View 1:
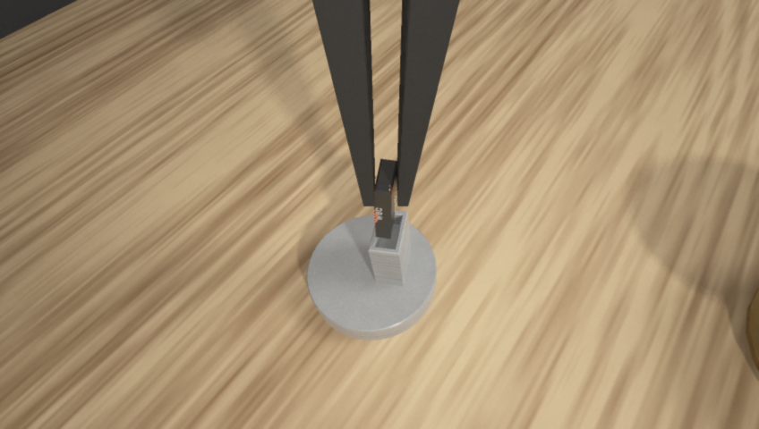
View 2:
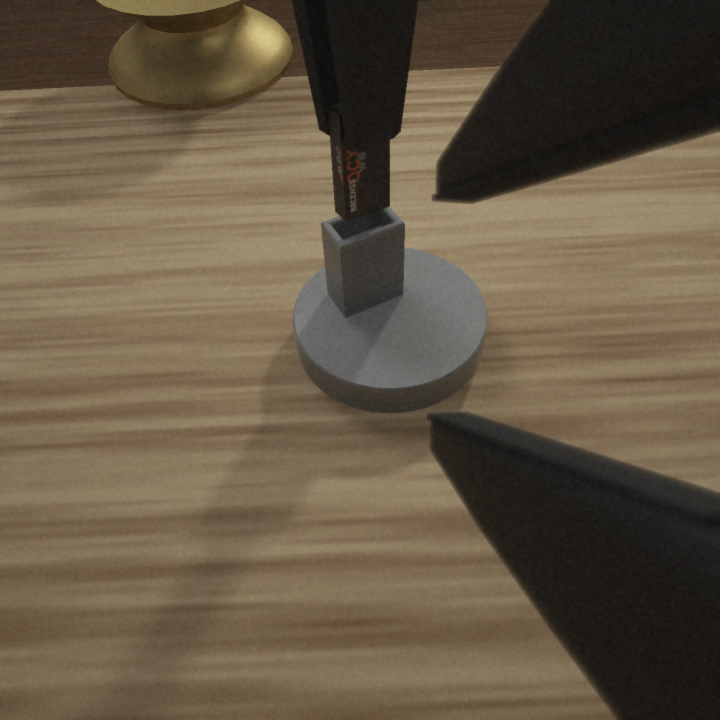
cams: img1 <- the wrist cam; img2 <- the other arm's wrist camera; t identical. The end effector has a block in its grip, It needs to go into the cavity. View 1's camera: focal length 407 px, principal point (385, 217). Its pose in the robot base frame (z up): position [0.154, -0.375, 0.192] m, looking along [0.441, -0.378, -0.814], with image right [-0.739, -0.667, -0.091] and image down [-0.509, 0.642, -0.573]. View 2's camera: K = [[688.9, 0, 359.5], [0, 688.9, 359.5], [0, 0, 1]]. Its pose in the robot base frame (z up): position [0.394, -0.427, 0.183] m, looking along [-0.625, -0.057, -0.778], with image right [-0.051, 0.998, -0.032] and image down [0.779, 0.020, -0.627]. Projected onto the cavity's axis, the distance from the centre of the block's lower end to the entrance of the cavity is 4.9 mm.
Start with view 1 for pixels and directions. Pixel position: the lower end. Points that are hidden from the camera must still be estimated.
(385, 223)
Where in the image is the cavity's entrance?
(388, 230)
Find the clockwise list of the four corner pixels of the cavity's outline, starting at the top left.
(382, 212), (401, 214), (394, 248), (374, 246)
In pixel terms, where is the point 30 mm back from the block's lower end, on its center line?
(385, 181)
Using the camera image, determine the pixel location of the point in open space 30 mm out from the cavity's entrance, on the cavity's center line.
(381, 186)
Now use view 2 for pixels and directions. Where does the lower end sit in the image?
(362, 211)
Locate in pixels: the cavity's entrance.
(362, 222)
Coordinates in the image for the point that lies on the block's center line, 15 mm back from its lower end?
(361, 165)
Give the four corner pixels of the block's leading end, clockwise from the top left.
(338, 214), (378, 200), (386, 207), (346, 221)
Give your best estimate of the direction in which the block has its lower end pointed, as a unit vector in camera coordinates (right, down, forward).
[0.03, 0.71, 0.70]
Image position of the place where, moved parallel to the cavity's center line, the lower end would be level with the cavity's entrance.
(363, 223)
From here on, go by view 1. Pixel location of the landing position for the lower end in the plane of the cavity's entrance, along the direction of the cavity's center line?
(387, 229)
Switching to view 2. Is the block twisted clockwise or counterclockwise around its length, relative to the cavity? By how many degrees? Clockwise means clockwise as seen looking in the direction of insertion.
counterclockwise, 2°
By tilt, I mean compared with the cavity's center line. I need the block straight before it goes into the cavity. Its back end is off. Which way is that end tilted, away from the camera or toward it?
Away from the camera.
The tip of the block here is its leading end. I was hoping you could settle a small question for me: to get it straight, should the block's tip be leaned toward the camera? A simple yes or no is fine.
No
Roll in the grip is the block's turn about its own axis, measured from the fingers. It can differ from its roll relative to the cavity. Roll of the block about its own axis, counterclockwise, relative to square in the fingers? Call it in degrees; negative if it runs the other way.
-9
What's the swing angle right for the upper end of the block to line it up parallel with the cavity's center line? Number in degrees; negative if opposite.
0
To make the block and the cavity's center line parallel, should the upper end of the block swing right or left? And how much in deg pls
0°
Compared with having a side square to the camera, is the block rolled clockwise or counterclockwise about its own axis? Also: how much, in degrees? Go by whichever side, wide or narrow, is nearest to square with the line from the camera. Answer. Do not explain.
counterclockwise, 29°
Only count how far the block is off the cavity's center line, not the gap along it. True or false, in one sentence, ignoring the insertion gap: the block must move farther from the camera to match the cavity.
True, it must move farther from the camera.
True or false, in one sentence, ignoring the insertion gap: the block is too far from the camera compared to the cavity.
False, it is not too far from the camera.
